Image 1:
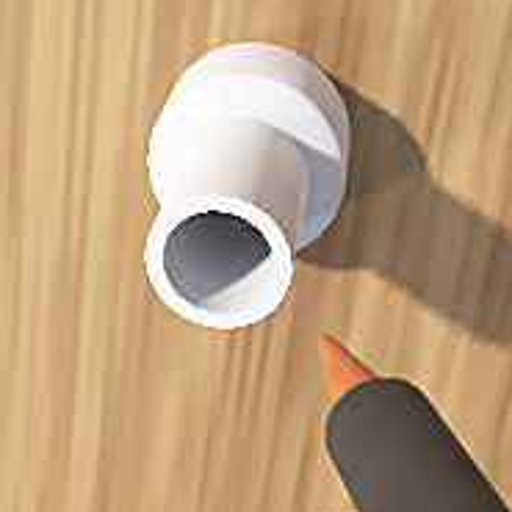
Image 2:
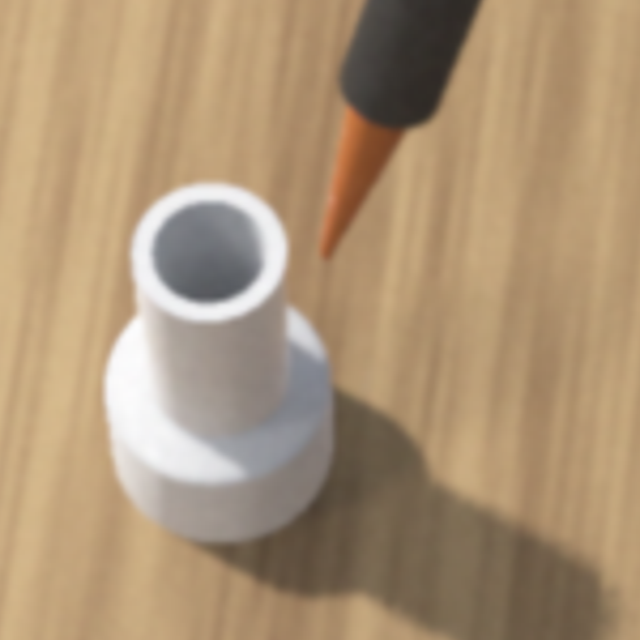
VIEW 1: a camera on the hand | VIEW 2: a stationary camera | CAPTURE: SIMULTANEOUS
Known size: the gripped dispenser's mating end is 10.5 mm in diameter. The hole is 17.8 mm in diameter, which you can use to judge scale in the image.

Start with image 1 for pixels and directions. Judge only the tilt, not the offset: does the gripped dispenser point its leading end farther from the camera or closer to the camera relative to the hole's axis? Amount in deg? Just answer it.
Farther, 12°

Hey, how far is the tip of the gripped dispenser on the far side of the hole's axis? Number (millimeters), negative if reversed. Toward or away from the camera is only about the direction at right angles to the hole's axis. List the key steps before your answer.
Image 1: leading end at (325, 340), hole at (218, 263)
Image 2: leading end at (325, 253), hole at (209, 252)
Let g be the gap along the axis, d the offset away from image 1's camera, and s the offset to the right in image 1
s ≈ 18.6 mm
In image 1 it looks 6.2 mm out along the axis: 0.44 g + 0.89 d - 0.09 s = 6.2
In image 2 it looks -1.6 mm out along the axis: 0.51 g - 0.83 d - 0.22 s = -1.6
Solving: g = 10.7 mm, d = 3.6 mm
Answer: 3.6
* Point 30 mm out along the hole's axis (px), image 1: (190, 354)
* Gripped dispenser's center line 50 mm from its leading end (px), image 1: (408, 475)
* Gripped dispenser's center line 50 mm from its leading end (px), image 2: (417, 17)
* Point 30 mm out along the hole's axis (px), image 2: (201, 141)
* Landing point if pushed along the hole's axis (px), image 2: (326, 291)
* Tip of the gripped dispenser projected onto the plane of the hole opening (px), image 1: (329, 309)

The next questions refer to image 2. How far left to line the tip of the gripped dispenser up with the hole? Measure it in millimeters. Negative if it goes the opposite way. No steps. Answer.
17.3

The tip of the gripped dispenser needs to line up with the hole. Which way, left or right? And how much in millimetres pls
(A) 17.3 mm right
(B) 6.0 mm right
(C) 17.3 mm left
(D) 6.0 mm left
C

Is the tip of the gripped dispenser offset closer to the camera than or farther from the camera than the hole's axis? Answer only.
Closer
